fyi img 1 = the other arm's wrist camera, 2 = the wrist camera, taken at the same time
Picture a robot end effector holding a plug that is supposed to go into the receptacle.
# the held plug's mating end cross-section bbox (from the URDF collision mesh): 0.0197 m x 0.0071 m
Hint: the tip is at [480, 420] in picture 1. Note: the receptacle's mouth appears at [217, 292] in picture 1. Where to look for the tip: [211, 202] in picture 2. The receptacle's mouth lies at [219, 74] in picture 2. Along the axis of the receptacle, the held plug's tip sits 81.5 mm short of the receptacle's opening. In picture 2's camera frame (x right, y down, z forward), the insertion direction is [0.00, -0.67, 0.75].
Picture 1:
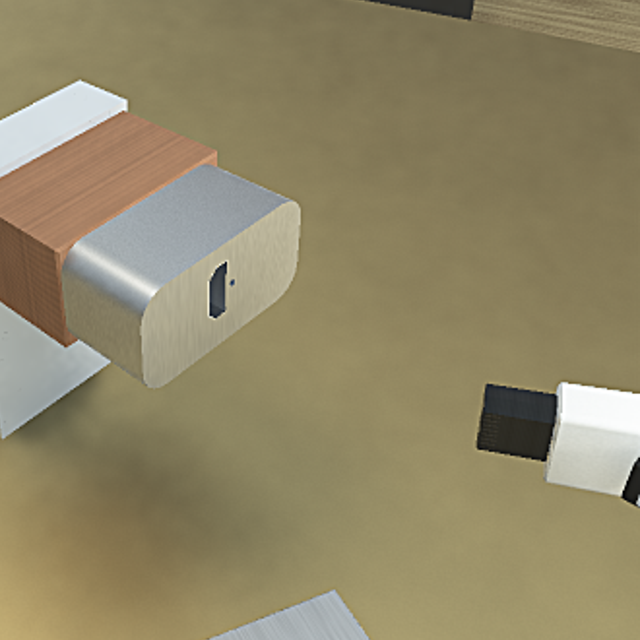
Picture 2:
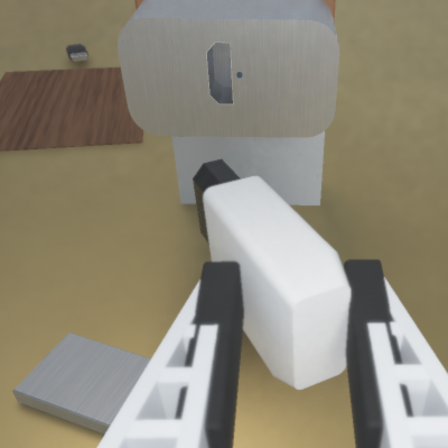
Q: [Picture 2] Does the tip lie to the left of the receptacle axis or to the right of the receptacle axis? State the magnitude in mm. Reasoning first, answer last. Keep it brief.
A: Tip at [211, 202], receptacle at [219, 74]
Gap along the axis ≈ 81.5 mm
Pushed straight in, it lands at [235, 73]
Its miss has a component of 15.2 px right
Scale that way ≈ 3.01 px/mm
Offset = 15.2 / 3.01 = 5.0 mm
Answer: Right, 5.0 mm
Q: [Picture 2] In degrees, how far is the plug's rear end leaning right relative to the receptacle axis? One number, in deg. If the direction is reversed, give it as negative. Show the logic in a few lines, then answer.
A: Tip at [211, 202]
50 mm back along its center line: [316, 334]
If it were straight, that would be at [179, 369]
The difference has a component of 125.5 px right
At about 6.09 px/mm, that's 125.5 / 6.09 = 20.6 mm
Its rear end leans asin(20.6 / 50) = 24° that way, so its tip points left
Answer: +24
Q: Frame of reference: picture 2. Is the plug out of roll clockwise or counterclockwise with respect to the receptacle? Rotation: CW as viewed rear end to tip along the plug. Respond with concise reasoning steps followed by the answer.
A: Across its tip, its midline runs from [196, 206] to [225, 198]
Matched to the receptacle, that would run from [196, 205] to [225, 198]
So it's rolled about 2° counterclockwise
Answer: Counterclockwise
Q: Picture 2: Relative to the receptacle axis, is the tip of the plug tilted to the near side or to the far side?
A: Far side
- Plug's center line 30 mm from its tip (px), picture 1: [618, 444]
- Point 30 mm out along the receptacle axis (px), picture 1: [298, 337]
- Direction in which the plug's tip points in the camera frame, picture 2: [-0.44, -0.56, 0.70]
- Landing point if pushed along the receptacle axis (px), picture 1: [229, 283]
